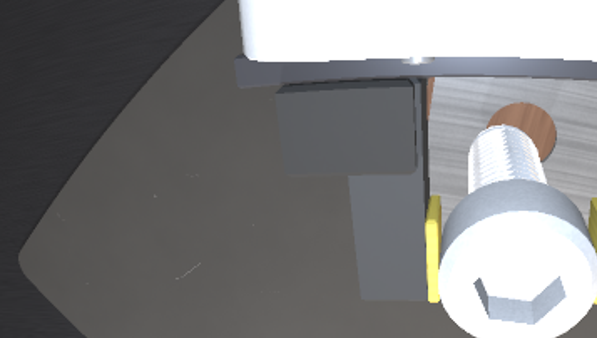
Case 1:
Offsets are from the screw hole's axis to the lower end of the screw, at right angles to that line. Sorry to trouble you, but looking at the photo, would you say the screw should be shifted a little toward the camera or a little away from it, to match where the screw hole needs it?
toward
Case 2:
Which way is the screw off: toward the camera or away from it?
Away from the camera, 2.5 mm.
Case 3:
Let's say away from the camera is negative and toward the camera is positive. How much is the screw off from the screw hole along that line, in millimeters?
-2.5 mm
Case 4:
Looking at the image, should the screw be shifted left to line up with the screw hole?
No
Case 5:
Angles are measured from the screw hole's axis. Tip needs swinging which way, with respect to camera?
Away from the camera.
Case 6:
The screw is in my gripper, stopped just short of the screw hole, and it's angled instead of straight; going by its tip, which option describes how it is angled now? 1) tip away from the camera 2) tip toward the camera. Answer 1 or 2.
2
